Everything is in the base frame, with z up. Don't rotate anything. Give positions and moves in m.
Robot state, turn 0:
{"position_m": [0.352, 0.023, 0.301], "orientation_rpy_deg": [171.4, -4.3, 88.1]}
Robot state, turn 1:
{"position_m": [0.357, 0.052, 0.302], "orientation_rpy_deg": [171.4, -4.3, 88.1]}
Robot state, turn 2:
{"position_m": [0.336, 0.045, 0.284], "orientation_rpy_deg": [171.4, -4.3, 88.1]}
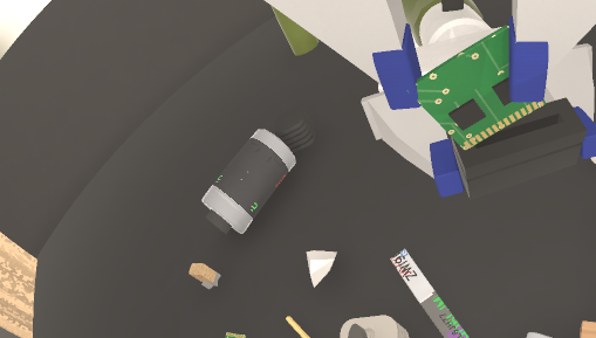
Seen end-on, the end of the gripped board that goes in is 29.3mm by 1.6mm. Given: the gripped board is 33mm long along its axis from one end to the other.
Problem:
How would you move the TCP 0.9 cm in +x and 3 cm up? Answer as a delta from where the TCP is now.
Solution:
[0.009, 0.000, 0.030]
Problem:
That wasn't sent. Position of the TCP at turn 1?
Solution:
[0.357, 0.052, 0.302]
